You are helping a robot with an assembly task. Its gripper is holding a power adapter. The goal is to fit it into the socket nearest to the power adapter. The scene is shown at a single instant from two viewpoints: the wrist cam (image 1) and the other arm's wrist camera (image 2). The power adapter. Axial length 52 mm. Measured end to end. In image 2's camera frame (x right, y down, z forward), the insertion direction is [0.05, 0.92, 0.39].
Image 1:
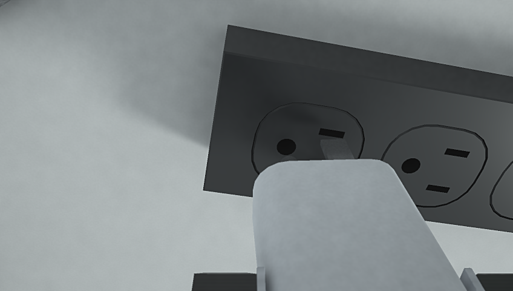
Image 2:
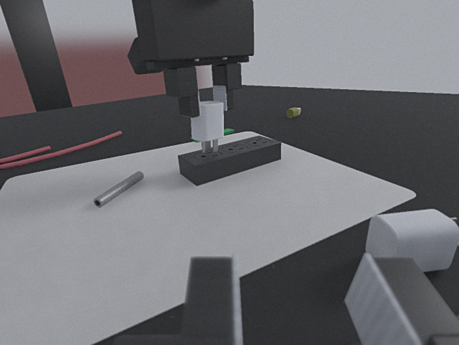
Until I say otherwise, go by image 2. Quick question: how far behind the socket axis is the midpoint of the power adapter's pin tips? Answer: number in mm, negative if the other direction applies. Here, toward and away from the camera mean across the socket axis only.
-0.4
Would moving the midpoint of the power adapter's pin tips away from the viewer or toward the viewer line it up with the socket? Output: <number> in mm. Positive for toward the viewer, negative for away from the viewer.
-0.4
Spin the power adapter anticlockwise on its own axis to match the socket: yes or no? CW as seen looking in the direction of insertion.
no
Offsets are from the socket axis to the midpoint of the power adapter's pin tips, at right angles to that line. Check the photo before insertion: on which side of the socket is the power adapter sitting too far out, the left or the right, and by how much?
The right, 0.7 mm
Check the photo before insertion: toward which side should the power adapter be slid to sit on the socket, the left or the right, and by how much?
The left, 0.7 mm
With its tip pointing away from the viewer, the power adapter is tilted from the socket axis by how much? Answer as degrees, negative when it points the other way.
-1
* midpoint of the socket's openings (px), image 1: (307, 150)
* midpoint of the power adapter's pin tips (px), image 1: (310, 161)
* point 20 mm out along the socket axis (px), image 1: (317, 197)
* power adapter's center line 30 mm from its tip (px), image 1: (337, 247)
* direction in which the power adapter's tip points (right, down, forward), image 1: [-0.08, -0.55, 0.83]
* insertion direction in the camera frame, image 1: [-0.01, -0.53, 0.85]
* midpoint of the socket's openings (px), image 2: (208, 155)
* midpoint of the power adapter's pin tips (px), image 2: (208, 151)
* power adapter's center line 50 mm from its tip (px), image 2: (207, 105)
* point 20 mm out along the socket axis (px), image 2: (206, 137)
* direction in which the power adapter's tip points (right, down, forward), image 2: [0.00, 0.93, 0.37]
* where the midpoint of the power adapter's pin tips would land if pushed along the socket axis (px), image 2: (208, 155)
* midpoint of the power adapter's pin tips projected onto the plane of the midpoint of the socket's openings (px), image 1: (308, 152)
